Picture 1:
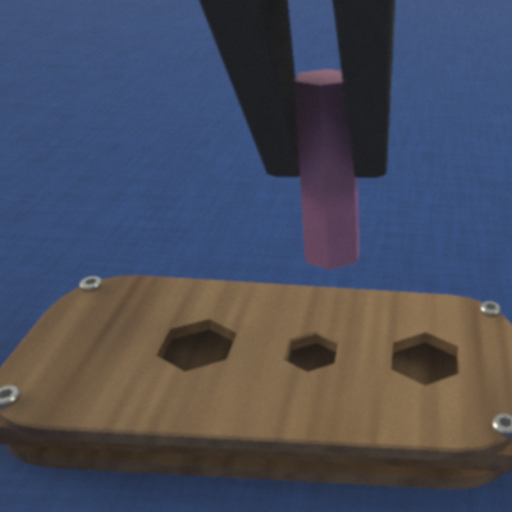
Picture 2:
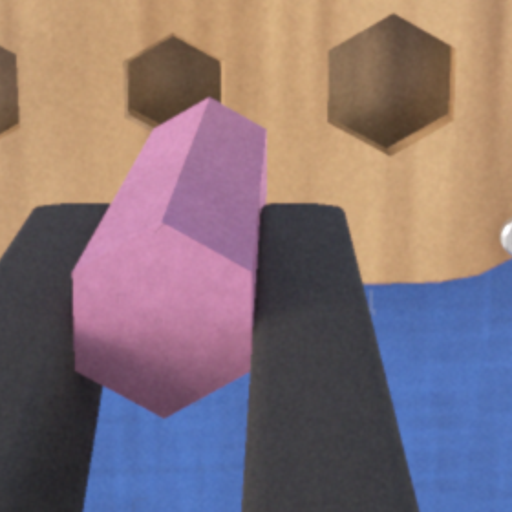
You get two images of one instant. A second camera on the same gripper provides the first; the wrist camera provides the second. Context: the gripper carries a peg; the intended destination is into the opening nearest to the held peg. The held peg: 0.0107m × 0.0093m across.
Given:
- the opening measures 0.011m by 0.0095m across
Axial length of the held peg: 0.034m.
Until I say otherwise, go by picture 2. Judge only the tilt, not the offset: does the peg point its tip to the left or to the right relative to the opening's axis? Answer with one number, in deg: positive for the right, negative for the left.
4.3

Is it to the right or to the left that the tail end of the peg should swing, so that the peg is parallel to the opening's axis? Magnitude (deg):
4.3° right

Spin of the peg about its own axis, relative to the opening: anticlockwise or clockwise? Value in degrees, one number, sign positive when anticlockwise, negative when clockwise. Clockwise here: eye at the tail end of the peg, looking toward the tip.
0.0

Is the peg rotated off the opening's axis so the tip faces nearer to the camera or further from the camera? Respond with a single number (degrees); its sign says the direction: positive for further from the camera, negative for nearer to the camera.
4.0

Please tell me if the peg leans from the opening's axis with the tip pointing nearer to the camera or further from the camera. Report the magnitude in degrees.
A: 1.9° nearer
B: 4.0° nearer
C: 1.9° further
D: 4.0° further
D

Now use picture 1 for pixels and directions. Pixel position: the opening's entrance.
[312, 350]

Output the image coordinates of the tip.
[333, 255]

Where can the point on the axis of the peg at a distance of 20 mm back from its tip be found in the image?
[328, 153]

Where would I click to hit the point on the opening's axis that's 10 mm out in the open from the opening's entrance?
[312, 309]

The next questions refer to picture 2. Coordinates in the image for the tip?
[210, 161]

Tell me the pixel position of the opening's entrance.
[174, 89]

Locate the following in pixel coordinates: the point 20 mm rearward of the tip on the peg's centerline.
[187, 238]

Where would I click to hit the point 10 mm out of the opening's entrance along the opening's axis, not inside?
[170, 116]

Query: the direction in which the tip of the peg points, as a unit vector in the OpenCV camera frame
[0.00, -0.12, 0.99]

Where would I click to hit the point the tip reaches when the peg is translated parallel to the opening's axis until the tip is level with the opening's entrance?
[211, 89]

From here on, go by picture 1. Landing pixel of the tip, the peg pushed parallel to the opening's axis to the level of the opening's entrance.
[331, 352]
